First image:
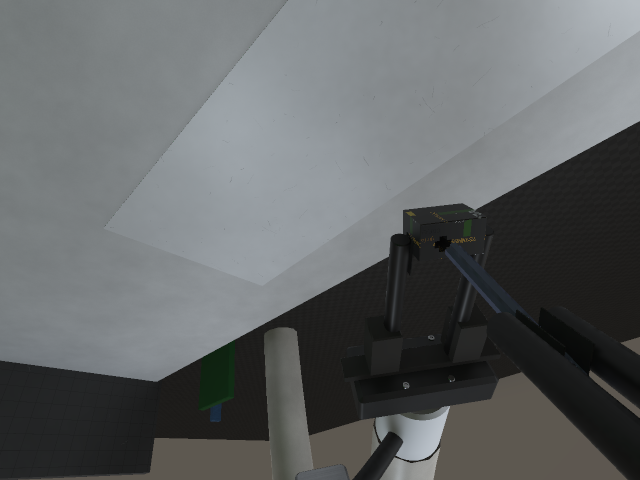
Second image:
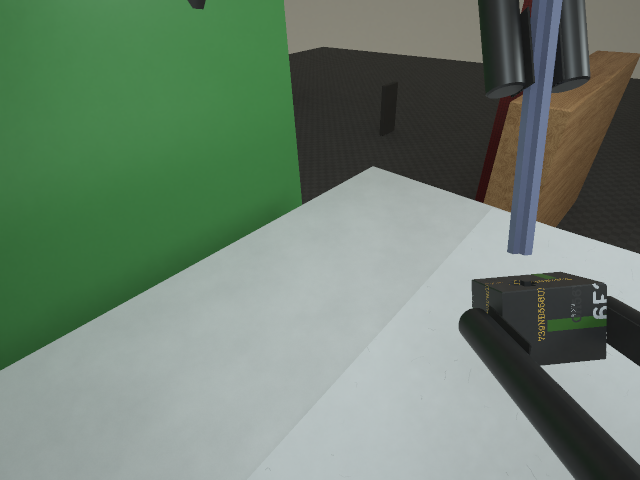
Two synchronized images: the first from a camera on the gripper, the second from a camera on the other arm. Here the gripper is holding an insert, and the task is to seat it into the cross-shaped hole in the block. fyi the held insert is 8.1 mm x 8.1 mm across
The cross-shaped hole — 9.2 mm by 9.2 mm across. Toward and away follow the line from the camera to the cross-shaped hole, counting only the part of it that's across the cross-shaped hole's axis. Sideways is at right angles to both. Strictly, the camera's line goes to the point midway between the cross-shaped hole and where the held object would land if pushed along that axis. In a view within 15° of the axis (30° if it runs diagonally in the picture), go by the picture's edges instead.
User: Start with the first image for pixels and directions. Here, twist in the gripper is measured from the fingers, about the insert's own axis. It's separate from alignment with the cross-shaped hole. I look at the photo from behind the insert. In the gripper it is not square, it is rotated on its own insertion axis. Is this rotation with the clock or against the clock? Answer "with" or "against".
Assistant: against

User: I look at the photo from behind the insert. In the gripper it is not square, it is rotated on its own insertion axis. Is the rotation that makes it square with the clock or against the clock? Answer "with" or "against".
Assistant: with

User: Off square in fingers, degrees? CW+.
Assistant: -9.7°

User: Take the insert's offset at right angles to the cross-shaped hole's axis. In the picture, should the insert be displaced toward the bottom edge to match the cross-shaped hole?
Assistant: Yes

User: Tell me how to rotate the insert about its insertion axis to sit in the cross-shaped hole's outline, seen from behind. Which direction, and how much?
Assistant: Clockwise, 8.2 degrees

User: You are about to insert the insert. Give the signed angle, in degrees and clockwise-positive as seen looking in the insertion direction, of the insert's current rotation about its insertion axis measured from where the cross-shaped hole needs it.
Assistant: -8.2°

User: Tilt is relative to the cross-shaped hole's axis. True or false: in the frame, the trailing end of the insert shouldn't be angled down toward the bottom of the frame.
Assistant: True

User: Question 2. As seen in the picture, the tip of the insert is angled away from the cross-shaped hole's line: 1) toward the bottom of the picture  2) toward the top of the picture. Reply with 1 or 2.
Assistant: 2

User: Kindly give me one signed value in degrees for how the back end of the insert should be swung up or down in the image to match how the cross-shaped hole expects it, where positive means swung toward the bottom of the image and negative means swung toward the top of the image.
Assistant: -4.9°

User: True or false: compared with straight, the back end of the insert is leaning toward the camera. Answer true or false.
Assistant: false

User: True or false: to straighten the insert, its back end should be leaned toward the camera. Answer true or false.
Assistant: true

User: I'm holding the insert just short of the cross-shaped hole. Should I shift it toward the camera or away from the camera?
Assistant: I should shift it away from the camera.
